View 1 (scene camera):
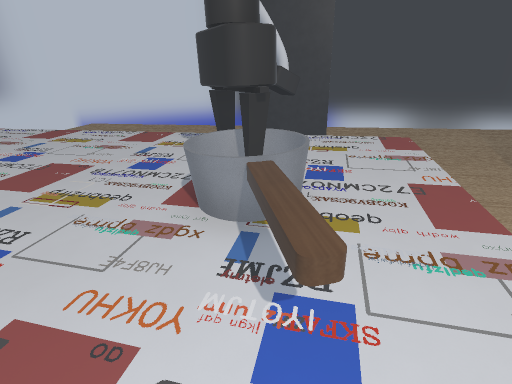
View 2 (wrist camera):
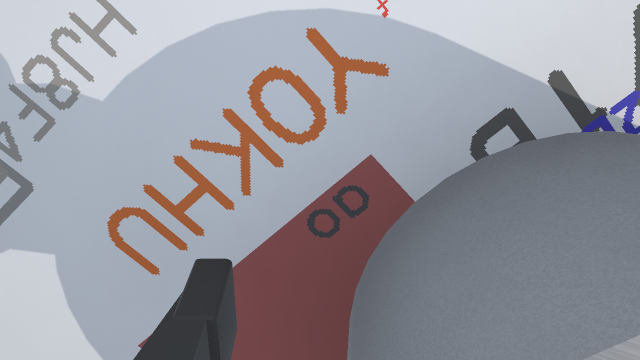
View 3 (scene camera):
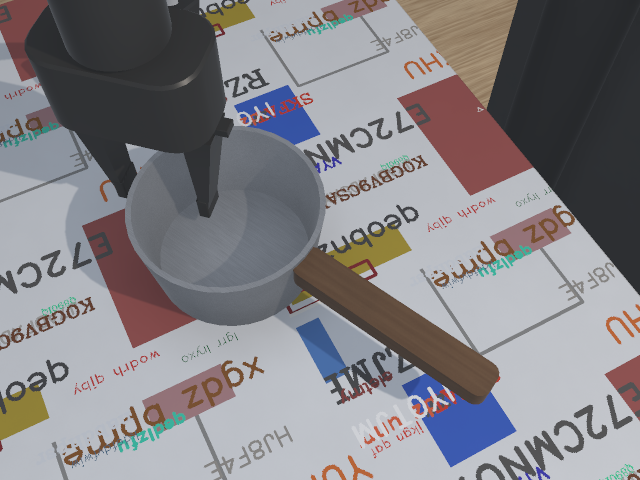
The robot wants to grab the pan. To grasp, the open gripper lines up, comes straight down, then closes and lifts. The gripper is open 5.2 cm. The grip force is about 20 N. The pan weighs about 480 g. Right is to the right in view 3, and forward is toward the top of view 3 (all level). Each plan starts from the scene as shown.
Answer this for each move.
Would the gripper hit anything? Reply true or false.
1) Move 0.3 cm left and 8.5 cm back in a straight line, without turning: true
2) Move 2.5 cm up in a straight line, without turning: false
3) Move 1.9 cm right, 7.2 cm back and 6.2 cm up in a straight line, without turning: true
